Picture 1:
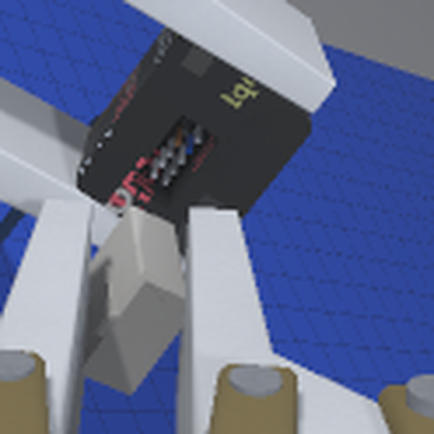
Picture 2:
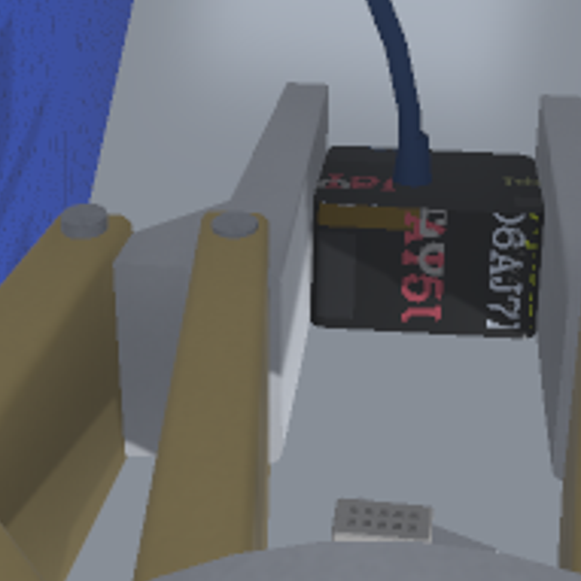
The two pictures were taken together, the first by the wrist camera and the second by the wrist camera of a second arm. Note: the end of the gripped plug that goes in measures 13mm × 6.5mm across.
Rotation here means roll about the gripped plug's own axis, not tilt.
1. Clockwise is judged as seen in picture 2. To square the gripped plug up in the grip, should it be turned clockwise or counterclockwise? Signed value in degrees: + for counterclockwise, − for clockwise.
-29
